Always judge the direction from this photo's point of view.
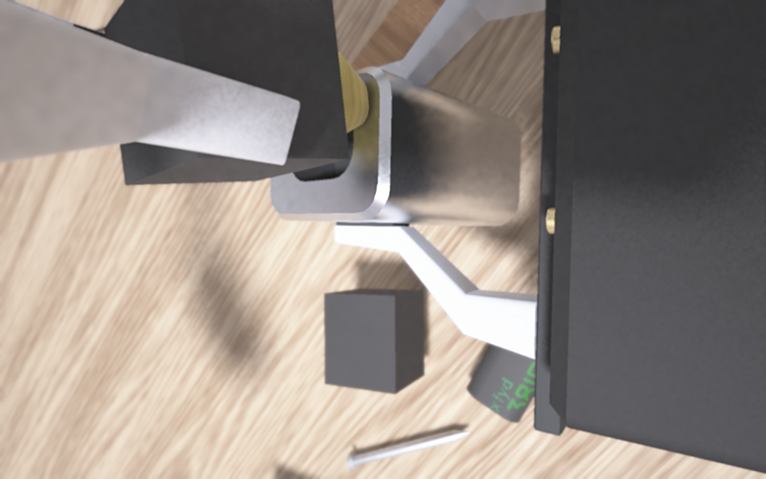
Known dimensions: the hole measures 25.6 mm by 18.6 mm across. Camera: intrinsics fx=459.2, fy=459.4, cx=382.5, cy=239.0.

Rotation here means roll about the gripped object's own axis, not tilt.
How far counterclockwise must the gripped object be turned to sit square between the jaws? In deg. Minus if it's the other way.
-25
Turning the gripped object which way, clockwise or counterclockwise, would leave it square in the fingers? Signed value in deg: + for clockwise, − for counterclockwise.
25
